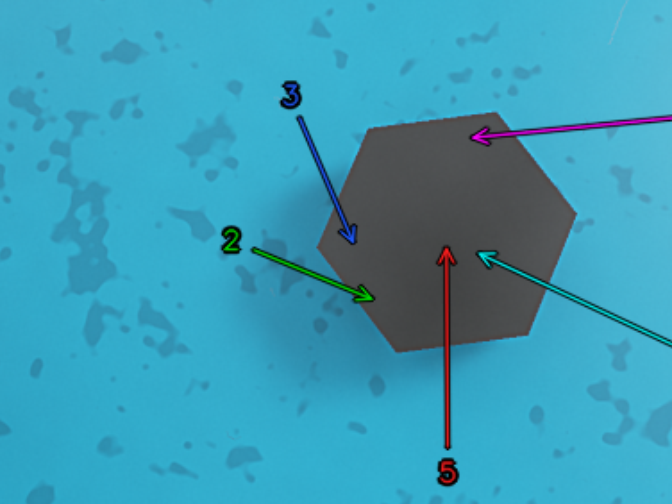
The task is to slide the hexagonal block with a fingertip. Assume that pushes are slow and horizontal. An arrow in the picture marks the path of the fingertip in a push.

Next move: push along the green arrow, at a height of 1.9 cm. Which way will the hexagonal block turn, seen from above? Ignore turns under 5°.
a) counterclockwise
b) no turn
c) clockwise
a
